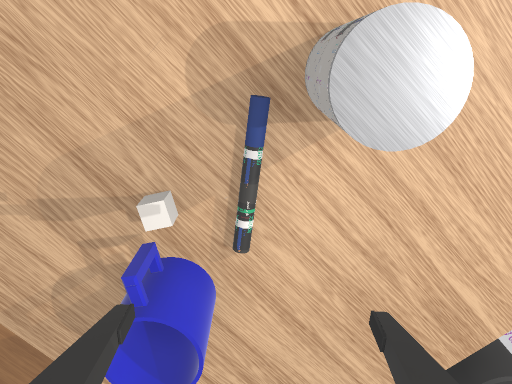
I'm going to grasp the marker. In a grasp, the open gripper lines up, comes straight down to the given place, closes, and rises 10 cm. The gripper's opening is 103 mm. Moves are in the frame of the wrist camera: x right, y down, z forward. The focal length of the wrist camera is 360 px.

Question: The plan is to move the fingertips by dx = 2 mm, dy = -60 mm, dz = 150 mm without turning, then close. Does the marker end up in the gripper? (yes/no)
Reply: no

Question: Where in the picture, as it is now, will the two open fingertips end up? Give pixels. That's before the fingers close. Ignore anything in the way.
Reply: [195, 182] and [316, 186]

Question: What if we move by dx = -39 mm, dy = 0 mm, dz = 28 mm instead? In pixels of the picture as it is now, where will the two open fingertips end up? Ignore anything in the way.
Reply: [77, 292] and [276, 298]

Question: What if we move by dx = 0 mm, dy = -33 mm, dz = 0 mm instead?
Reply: [134, 236] and [369, 242]

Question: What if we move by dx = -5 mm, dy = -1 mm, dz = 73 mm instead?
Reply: [165, 270] and [326, 275]

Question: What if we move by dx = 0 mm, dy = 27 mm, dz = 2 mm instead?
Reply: [136, 369] and [368, 375]
